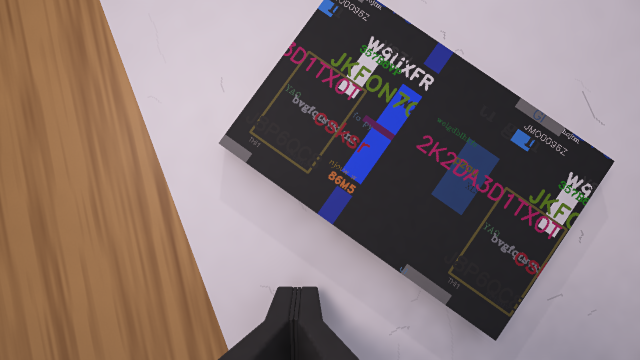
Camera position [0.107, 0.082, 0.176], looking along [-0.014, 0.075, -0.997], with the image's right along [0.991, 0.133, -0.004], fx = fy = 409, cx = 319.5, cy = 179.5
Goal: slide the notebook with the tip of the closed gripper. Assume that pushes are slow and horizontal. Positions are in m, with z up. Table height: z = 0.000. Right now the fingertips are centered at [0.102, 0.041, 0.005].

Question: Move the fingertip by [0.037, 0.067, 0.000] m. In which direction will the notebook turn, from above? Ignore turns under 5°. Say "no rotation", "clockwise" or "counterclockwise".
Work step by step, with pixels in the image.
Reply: The push goes from [297, 309] to [405, 162].
In the image, it goes mostly up.
The center of mass is at [412, 154].
The push's line passes through the center of mass.
Pushing up, through the center of mass, slides it with almost no turn.
Answer: no rotation

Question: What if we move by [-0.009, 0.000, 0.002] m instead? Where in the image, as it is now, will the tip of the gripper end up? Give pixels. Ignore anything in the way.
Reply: [276, 307]

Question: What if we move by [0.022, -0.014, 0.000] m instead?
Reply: [346, 351]
